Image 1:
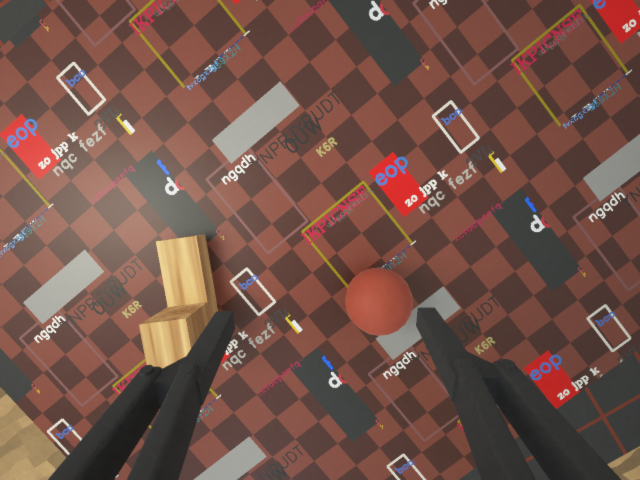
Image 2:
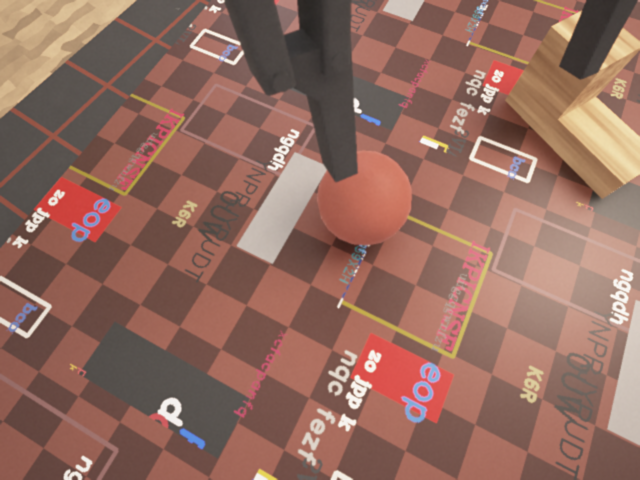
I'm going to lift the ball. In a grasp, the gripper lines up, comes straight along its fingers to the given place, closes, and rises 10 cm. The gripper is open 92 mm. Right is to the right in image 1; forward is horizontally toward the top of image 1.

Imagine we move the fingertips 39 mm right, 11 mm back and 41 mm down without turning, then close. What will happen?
It's held firmly, and lifts cleanly.

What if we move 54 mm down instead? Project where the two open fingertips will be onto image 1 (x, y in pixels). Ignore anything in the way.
[256, 293] and [392, 290]

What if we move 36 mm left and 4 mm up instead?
[158, 323] and [345, 319]

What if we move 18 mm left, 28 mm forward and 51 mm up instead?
[136, 292] and [412, 287]

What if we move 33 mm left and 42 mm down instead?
[201, 297] and [344, 294]

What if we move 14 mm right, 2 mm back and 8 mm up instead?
[258, 331] and [451, 327]

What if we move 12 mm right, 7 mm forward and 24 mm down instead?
[265, 294] and [425, 291]
